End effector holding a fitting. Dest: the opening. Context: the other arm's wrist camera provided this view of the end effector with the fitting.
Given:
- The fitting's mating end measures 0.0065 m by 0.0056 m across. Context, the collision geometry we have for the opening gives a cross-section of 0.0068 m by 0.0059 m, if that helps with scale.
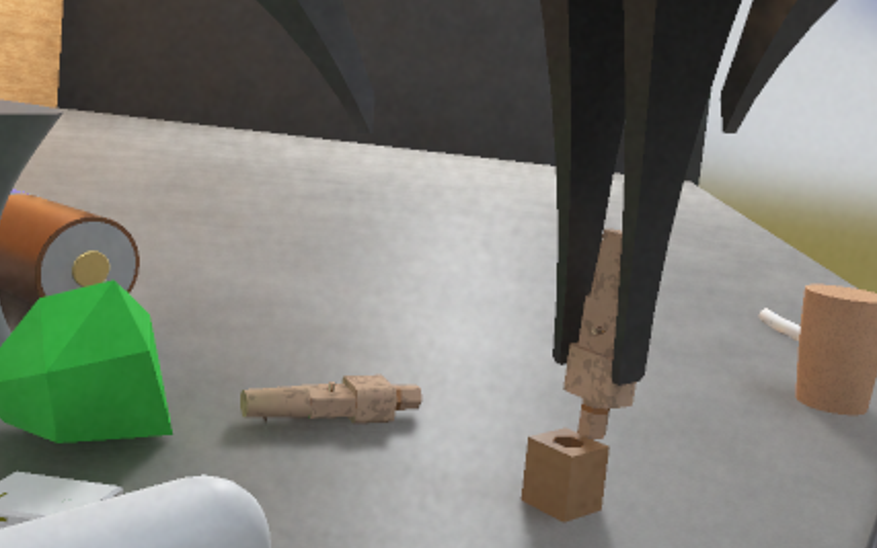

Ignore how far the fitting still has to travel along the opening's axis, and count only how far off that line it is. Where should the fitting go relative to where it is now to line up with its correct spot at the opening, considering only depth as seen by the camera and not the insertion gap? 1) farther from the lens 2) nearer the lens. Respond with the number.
2
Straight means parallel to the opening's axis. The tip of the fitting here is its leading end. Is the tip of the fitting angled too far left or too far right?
Too far left
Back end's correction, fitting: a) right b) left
b
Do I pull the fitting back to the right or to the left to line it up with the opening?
left
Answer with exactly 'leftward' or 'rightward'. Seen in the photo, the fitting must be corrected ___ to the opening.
leftward
